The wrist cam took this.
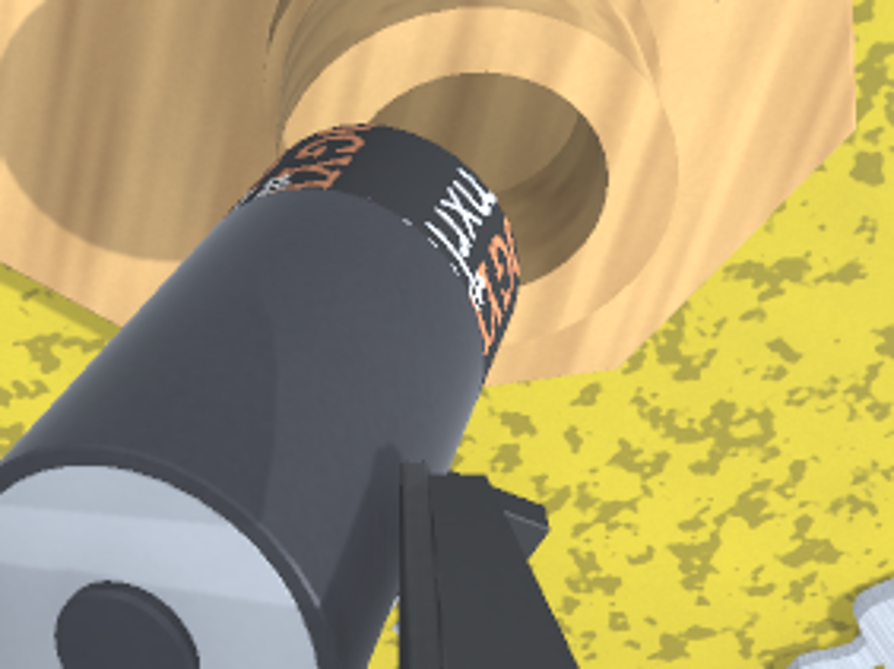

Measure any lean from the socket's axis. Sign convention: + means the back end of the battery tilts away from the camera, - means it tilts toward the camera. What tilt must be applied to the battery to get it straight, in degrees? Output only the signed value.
+11.2
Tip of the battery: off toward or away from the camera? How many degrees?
Away, 11.2°
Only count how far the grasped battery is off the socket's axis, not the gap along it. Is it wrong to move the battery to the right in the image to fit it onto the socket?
No
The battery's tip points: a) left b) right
b
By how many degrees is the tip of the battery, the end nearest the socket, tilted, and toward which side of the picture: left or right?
17.4° to the right
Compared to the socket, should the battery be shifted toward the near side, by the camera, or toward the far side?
Toward the far side, 1.3 mm.
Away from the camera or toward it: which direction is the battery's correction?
Away from the camera.
